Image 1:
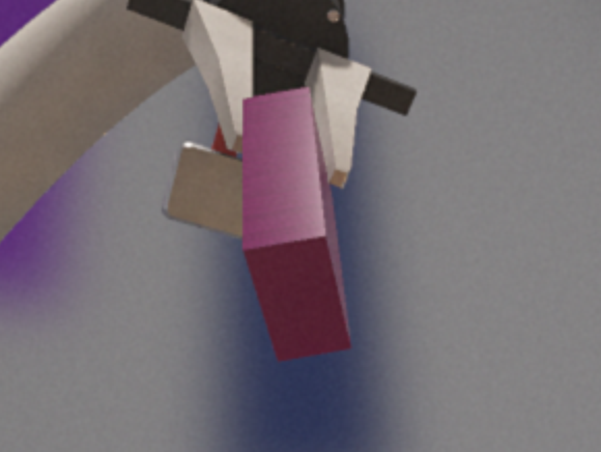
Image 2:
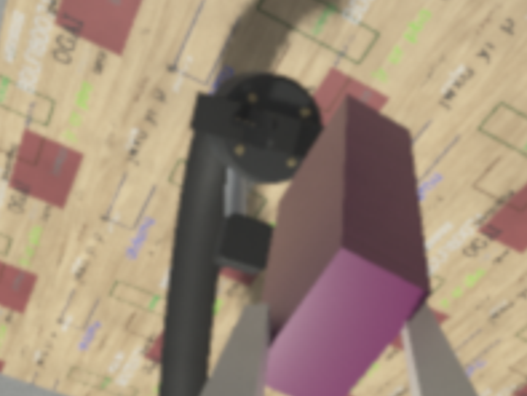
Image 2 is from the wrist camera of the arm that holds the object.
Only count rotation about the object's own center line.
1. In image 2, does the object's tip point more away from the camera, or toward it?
away
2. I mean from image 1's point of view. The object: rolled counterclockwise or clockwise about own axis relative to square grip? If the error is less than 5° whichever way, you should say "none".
counterclockwise
